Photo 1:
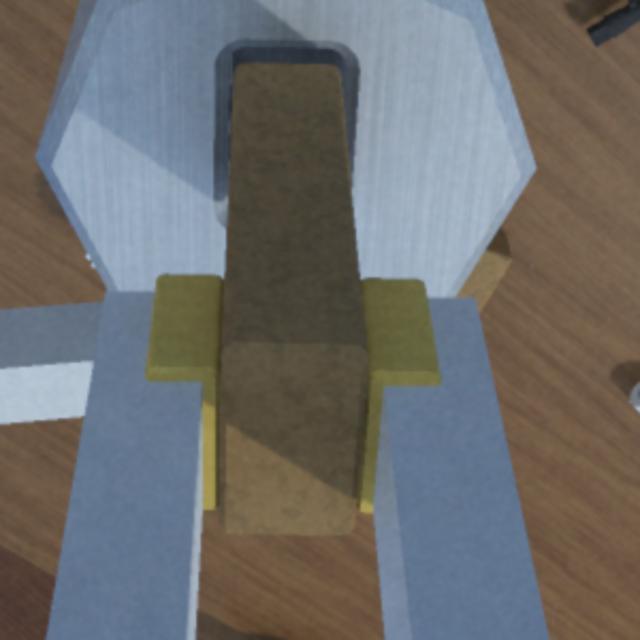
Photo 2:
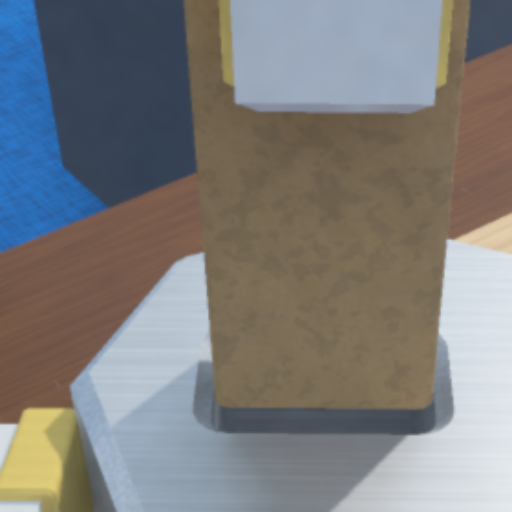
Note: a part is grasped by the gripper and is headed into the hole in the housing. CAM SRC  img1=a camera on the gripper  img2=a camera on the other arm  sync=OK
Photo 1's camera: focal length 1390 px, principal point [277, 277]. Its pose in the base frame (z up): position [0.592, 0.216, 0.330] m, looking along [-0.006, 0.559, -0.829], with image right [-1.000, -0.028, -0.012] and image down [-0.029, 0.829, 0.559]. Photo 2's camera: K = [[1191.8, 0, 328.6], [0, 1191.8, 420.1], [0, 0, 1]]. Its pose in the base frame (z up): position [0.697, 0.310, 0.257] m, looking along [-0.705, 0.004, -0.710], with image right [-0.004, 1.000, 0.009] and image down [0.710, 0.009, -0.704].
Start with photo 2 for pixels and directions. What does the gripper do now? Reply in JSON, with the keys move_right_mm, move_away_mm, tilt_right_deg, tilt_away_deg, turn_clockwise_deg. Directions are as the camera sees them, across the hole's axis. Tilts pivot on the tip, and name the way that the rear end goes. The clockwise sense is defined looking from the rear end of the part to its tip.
{"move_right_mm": 0.0, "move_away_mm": 0.0, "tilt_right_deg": 0, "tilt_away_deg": 0, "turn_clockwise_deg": 0}

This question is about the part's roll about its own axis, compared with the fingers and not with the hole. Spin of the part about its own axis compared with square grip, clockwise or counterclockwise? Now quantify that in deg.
0°
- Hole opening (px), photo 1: [284, 141]
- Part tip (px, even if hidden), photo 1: [284, 145]
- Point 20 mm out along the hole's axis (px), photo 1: [286, 216]
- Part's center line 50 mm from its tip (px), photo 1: [289, 364]
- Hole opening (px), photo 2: [323, 376]
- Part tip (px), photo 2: [323, 370]
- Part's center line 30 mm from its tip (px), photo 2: [325, 155]
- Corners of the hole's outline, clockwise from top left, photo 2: [217, 333], [430, 335], [438, 423], [208, 421]
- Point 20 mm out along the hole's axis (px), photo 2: [325, 241]
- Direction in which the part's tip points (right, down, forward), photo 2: [-0.01, 0.72, 0.70]
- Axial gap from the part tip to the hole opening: 0.9 mm
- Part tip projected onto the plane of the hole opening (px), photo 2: [323, 376]
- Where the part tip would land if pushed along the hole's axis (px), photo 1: [284, 141]
